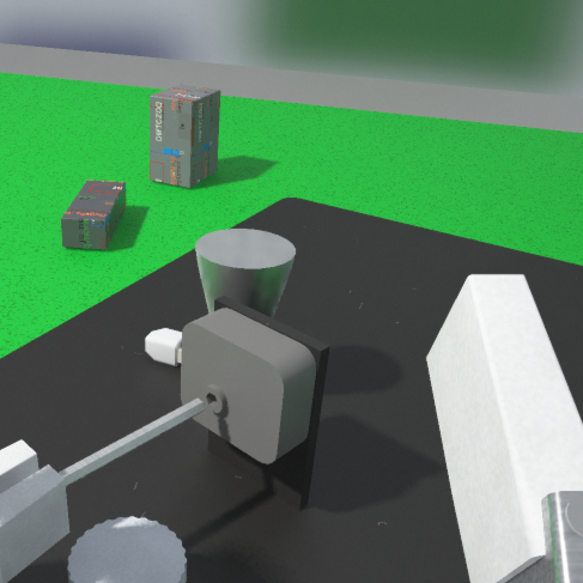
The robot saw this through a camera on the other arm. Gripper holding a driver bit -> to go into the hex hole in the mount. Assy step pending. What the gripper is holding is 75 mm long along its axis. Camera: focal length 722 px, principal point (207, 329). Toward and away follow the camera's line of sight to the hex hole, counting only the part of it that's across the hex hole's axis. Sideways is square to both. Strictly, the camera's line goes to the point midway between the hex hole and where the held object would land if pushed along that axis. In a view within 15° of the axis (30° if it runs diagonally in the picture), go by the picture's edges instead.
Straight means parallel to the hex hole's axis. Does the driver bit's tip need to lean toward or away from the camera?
It needs to lean away from the camera.
